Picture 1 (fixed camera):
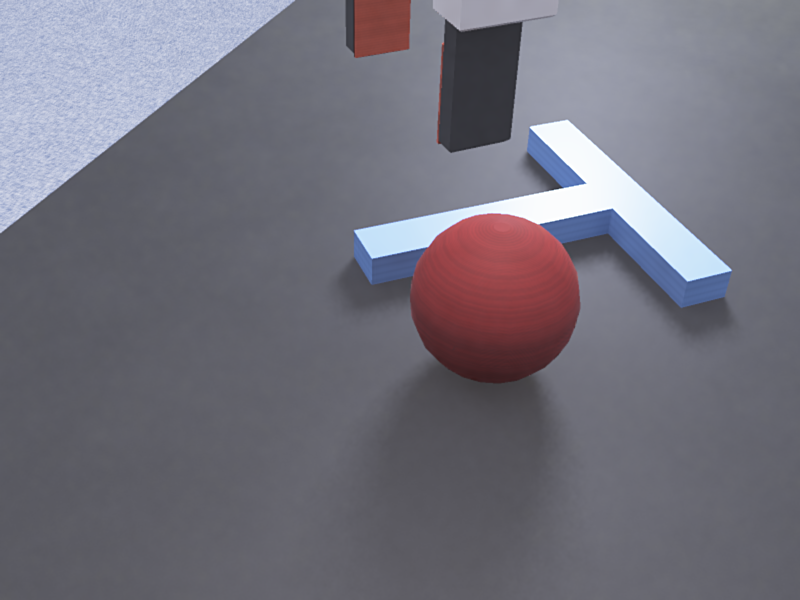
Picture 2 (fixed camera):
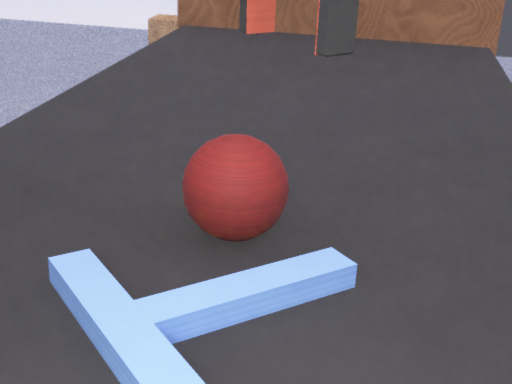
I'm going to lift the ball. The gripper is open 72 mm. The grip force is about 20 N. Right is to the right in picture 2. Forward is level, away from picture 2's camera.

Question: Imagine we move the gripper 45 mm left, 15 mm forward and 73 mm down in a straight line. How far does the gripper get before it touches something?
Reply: About 76 mm
